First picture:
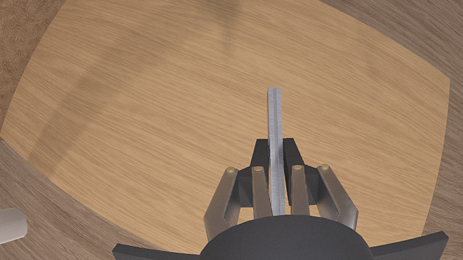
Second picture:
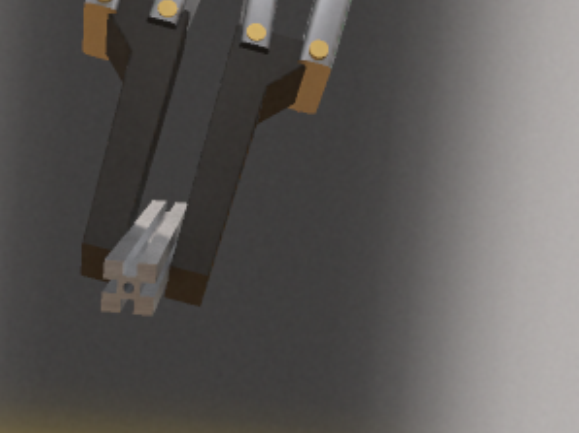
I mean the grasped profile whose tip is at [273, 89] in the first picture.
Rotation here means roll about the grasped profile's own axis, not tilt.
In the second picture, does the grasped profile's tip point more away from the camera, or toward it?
toward
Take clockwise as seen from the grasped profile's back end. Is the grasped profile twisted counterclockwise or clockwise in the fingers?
clockwise
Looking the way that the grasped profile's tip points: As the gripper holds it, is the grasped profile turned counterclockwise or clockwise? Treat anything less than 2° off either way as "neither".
clockwise
